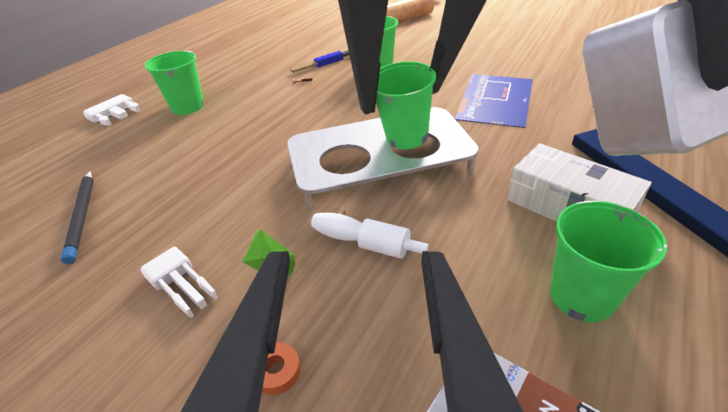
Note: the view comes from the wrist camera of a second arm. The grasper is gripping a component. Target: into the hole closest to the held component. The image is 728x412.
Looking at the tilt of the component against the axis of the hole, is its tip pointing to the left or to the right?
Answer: Right

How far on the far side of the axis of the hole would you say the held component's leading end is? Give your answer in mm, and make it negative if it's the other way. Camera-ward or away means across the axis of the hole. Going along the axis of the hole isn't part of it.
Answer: 7.5
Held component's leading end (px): (407, 136)
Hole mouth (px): (414, 144)
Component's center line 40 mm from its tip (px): (402, 83)
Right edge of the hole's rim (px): (440, 143)
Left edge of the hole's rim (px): (389, 144)
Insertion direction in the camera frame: [0.07, 0.75, 0.66]
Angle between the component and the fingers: 17.3°
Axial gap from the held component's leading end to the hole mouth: 1.6 mm
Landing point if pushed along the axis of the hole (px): (407, 138)
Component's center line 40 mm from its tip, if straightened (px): (407, 81)
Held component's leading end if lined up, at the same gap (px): (414, 141)
